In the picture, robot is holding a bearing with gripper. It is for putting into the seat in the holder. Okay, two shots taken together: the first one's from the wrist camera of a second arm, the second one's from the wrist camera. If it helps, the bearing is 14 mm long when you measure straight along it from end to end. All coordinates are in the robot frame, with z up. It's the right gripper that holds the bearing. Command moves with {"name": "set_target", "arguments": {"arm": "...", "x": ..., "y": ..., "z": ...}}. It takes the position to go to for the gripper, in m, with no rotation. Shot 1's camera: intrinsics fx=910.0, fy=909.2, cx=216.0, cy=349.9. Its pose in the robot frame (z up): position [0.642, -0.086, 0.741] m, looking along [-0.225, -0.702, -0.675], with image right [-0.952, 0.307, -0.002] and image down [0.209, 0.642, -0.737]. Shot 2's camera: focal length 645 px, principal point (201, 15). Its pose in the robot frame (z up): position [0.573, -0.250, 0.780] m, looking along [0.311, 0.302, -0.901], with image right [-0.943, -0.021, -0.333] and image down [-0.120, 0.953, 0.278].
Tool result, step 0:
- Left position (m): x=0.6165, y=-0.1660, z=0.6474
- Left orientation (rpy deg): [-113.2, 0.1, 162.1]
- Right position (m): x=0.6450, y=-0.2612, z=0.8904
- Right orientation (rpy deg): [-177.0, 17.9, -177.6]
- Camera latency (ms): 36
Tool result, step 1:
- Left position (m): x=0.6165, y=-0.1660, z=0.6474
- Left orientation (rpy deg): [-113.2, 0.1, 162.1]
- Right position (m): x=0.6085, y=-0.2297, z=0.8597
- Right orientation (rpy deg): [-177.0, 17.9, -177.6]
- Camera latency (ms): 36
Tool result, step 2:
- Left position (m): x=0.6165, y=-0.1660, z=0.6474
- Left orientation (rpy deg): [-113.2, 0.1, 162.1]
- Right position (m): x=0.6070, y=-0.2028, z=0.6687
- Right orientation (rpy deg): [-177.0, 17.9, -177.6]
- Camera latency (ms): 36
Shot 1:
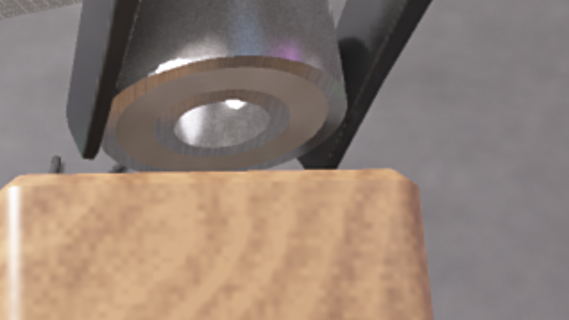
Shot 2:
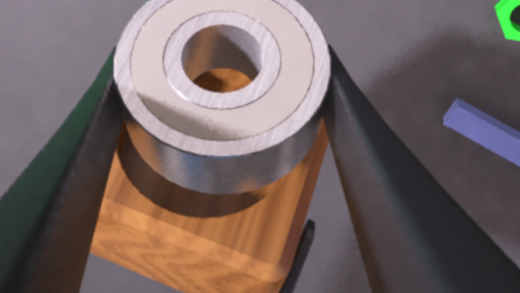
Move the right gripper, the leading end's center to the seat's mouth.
{"name": "set_target", "arguments": {"arm": "right", "x": 0.6134, "y": -0.1912, "z": 0.6589}}
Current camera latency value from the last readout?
36 ms
